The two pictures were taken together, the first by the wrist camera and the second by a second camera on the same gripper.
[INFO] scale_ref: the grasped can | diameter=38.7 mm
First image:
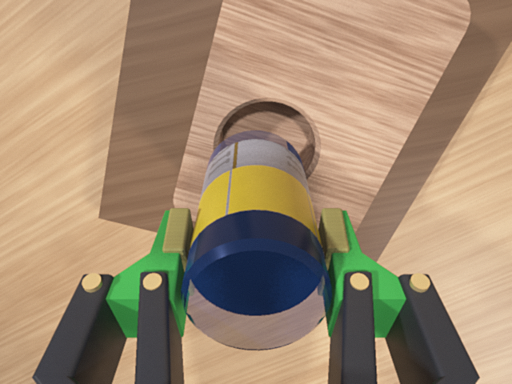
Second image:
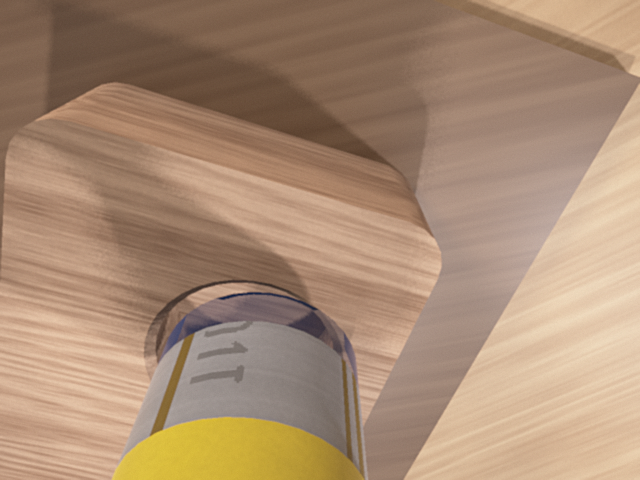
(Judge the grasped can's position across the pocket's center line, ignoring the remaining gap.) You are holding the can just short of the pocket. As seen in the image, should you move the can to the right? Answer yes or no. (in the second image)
No
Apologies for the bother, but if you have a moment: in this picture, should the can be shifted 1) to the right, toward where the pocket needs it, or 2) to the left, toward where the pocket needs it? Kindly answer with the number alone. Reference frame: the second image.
2
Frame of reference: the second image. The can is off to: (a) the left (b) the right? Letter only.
b
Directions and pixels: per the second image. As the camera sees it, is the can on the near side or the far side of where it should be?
the near side
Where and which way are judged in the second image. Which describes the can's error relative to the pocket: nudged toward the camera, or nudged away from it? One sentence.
It's nudged toward the camera.
